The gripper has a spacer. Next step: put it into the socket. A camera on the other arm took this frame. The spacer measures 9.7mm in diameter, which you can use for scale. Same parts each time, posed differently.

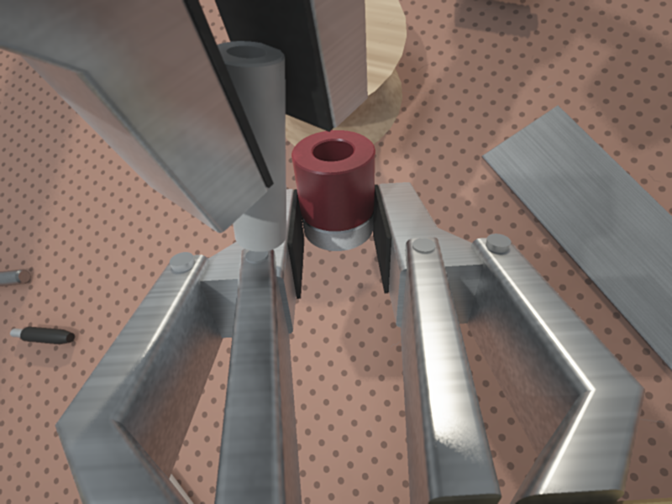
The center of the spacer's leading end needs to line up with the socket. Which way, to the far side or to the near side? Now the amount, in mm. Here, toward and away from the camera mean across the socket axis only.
Far side, 29.0 mm
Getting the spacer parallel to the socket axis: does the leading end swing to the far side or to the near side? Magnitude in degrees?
0°
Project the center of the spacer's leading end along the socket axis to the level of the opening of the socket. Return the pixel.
[262, 237]
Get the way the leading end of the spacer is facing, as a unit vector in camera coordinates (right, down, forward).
[-0.09, 0.70, 0.70]
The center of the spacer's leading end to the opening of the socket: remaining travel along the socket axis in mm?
0.9 mm

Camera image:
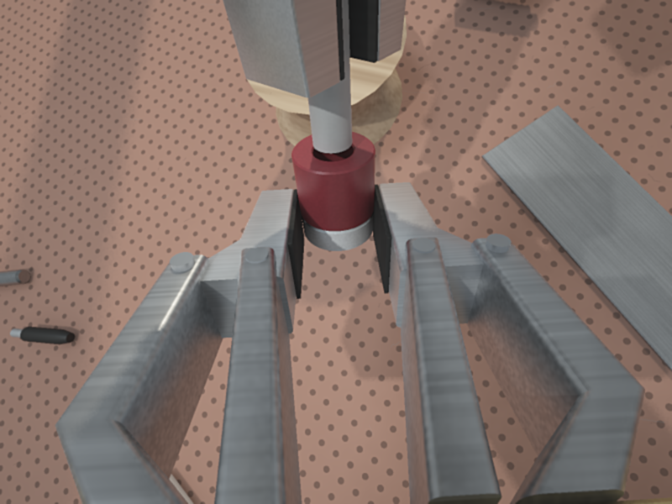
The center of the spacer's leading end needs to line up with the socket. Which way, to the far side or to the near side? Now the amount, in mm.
0.0 mm
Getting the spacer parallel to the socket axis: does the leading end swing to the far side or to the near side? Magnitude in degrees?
0°
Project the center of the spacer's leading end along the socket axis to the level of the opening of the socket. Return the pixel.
[333, 149]
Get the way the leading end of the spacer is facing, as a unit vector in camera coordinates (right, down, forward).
[0.05, 0.68, 0.73]
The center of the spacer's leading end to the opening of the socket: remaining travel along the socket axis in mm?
1.9 mm
